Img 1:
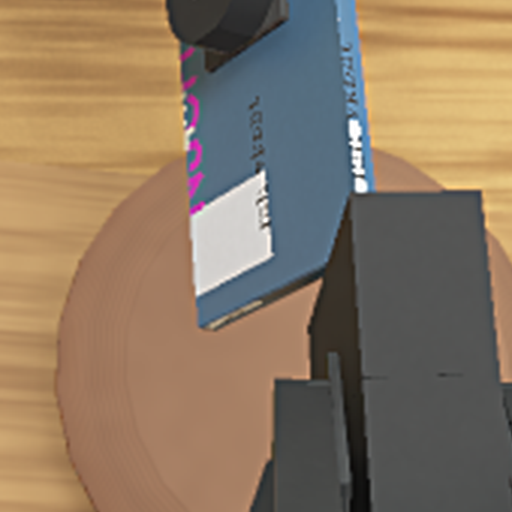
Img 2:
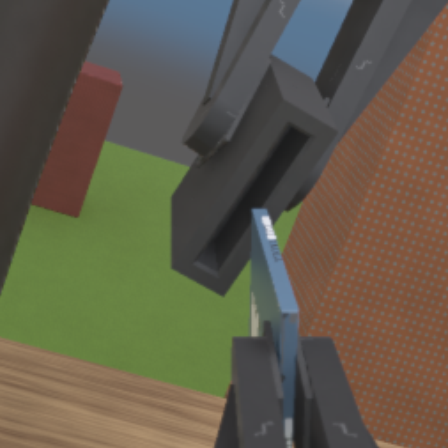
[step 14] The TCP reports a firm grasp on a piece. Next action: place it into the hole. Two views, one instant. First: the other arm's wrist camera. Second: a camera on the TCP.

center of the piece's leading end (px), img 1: (284, 291)
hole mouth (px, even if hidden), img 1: (385, 265)
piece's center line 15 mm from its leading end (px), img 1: (270, 132)
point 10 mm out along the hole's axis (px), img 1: (376, 151)
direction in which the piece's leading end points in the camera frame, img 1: [0.07, 0.93, -0.37]
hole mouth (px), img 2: (252, 202)
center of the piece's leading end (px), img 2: (256, 281)
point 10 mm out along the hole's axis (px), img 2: (257, 228)
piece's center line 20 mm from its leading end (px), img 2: (273, 347)
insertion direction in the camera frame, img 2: [0.04, -0.36, 0.93]
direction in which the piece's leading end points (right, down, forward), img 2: [0.00, -0.36, 0.93]
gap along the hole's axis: 0.0014 m
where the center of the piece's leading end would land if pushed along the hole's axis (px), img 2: (256, 277)
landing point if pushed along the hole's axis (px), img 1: (285, 307)

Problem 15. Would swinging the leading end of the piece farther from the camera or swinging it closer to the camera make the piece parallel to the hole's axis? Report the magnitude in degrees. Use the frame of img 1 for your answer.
1° closer

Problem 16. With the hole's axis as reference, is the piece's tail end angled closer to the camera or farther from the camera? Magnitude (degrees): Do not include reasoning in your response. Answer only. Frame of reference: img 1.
1° closer

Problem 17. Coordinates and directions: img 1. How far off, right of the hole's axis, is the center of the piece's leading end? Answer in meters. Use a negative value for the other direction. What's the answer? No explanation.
-0.0085

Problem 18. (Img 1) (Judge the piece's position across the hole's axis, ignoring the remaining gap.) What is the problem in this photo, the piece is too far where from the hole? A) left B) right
A

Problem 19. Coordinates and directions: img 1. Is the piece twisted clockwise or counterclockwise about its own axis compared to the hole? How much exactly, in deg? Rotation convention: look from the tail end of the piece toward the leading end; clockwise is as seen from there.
31° counterclockwise

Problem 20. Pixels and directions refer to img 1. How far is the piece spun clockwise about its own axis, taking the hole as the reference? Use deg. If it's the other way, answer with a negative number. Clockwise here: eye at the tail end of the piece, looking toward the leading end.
-31

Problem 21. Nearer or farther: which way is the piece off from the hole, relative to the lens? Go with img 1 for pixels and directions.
Farther

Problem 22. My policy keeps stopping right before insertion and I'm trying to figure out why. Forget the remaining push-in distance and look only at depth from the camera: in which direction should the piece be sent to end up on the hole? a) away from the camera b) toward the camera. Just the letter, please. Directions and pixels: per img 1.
b
